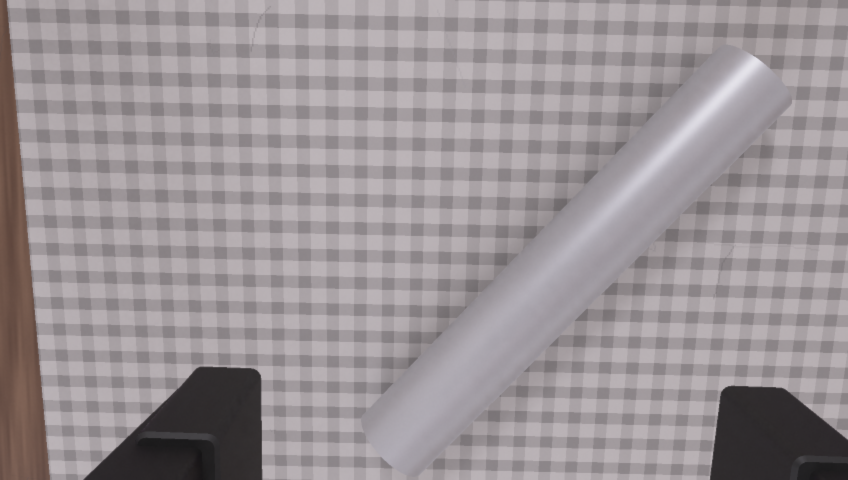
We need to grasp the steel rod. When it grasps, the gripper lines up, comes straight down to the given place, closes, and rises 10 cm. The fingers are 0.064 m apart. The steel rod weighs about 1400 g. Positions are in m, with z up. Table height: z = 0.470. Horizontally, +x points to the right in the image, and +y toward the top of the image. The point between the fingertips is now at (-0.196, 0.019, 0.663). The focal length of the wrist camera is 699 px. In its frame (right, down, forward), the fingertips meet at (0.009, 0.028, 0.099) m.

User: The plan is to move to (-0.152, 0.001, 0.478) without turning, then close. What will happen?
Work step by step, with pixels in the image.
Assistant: Open fingertips: (478, 262) and (636, 267)
Their height above the table: 0.008 m
Way in: clear.
The fingers overlap it by 0.026 m from their tips.
They meet a corner or a slope.
That's too steep for friction to hold.
Answer: It slips out of the fingers as they lift.
